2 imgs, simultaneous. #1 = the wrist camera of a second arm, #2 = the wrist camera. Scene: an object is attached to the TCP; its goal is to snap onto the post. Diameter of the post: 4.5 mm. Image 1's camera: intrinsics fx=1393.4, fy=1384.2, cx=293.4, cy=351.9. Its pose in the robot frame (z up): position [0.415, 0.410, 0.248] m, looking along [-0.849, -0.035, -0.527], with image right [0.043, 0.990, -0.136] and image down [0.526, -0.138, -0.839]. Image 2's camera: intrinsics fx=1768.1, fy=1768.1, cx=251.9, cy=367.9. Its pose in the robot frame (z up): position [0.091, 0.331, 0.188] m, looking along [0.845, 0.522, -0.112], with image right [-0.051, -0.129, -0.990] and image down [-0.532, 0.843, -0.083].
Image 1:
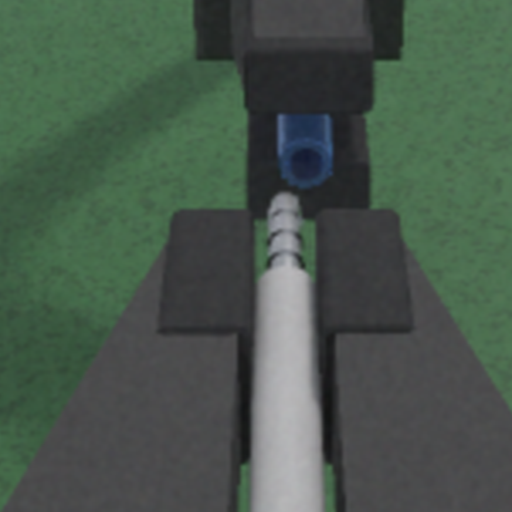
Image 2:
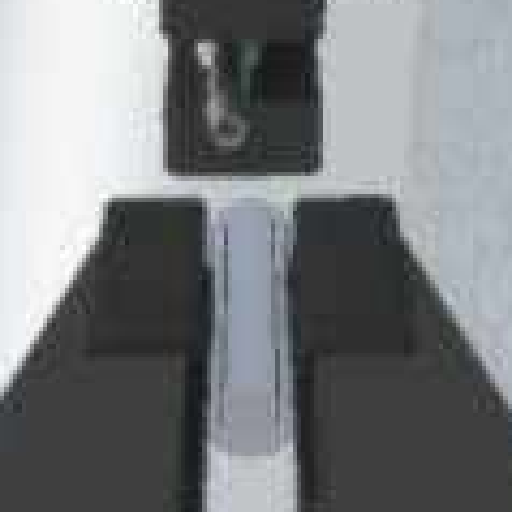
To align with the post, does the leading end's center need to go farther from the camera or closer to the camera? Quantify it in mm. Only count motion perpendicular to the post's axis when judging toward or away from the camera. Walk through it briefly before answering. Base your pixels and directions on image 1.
Image 1: leading end at x=305, y=164, post at x=285, y=205
Image 2: leading end at x=249, y=230, post at x=227, y=130
Let g be the gap along the axis, d the offset away from image 1's camera, and s the offset to the right in image 1
s ≈ 2.7 mm
In image 1 it looks 5.5 mm out along the axis: 0.48 g - 0.88 d + 0.01 s = 5.5
In image 2 it looks 2.3 mm across the axis (right is positive): 1.0 d + 0.01 s = 2.3
Solving: g = 15.6 mm, d = 2.3 mm
Final answer: Closer, 2.3 mm
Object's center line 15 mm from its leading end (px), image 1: x=303, y=117
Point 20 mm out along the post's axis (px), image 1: x=284, y=136
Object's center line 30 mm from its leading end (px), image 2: x=250, y=412
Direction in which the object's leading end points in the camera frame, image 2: [0.00, -0.56, 0.83]
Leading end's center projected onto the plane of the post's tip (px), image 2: x=249, y=154
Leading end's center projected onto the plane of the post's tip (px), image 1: x=307, y=221
